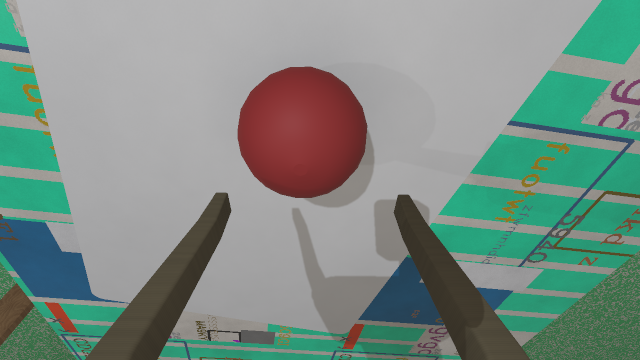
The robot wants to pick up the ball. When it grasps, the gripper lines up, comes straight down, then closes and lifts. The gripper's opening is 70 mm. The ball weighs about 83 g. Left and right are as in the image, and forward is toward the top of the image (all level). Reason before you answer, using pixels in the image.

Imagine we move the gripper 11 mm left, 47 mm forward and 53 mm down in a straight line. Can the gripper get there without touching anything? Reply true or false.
Path of the gripper's tip: [313, 203] to [289, 54]
Height above the table: 71 mm to 19 mm
Nothing is in the way.
Answer: true
